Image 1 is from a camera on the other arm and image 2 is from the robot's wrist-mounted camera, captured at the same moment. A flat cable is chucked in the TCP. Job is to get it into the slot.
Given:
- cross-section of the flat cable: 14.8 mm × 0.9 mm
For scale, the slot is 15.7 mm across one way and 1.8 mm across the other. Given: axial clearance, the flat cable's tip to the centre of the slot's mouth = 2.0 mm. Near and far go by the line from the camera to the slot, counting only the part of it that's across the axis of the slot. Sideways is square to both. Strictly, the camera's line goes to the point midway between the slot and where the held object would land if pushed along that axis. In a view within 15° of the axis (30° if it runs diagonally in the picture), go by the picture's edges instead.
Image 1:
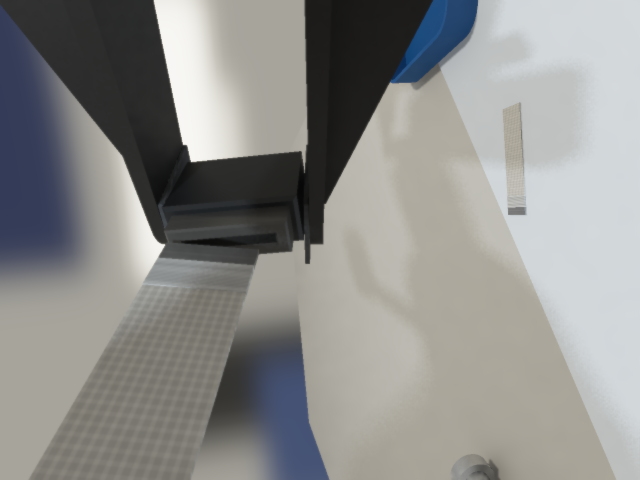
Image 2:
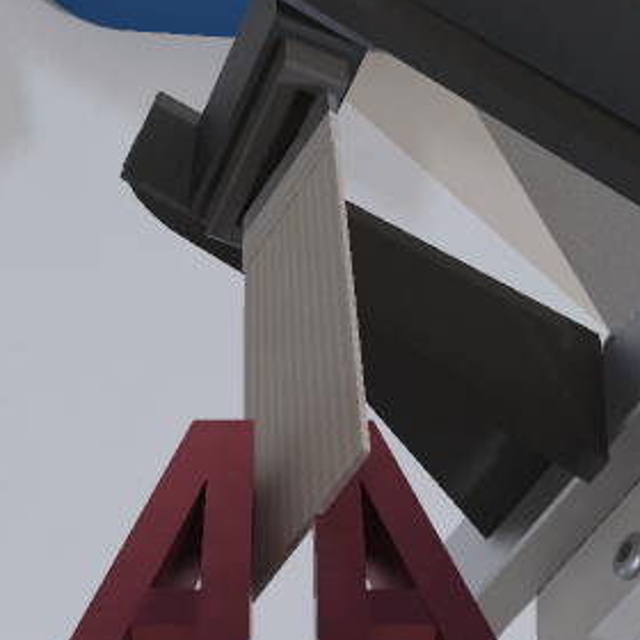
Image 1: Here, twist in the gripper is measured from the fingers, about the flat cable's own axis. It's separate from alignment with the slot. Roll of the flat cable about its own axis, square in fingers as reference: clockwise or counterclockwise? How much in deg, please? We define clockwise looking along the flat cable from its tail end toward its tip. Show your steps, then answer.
Across its tip, its midline runs from (166, 244) to (258, 251)
Square in the fingers, that would run from (176, 264) to (251, 231)
So it's rolled about 31° clockwise
So: Clockwise, 31°
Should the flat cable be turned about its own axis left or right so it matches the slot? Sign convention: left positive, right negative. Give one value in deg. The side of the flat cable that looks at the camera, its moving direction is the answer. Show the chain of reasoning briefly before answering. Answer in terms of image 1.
Across its tip, its midline runs from (166, 244) to (258, 251)
Matched to the slot, that would run from (168, 250) to (258, 246)
So it's rolled about 9° right
So: 9
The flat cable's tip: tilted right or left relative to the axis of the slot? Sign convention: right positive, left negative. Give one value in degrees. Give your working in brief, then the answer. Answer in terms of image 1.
Tip at (212, 248)
30 mm back along its center line: (139, 413)
If it were straight, that would be at (155, 412)
The difference has a component of 14.7 px left
At about 9.65 px/mm, that's 14.7 / 9.65 = 1.5 mm
Its tail end leans asin(1.5 / 30) = 3° that way, so its tip points right
So: 3
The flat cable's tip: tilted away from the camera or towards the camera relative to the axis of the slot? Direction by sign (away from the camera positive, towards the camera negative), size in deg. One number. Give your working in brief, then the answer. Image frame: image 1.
Tip at (212, 248)
30 mm back along its center line: (139, 413)
If it were straight, that would be at (155, 412)
The difference has a component of 5.7 px away from the camera
At about 5.53 px/mm, that's 5.7 / 5.53 = 1.0 mm
Its tail end leans asin(1.0 / 30) = 2° that way, so its tip points towards the camera
So: -2
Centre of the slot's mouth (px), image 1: (228, 242)
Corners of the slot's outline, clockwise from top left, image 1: (180, 242), (275, 234), (276, 243), (183, 251)
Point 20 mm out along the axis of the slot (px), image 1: (201, 332)
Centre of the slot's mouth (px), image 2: (274, 163)
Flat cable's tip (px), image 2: (288, 158)
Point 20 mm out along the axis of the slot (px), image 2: (273, 281)
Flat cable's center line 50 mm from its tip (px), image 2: (302, 489)
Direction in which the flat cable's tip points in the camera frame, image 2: [-0.02, -0.53, 0.85]
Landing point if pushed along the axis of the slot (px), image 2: (288, 147)
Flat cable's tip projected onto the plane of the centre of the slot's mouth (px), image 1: (215, 240)
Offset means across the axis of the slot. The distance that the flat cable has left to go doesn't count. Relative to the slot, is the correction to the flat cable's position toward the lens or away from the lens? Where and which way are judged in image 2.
Away from the lens
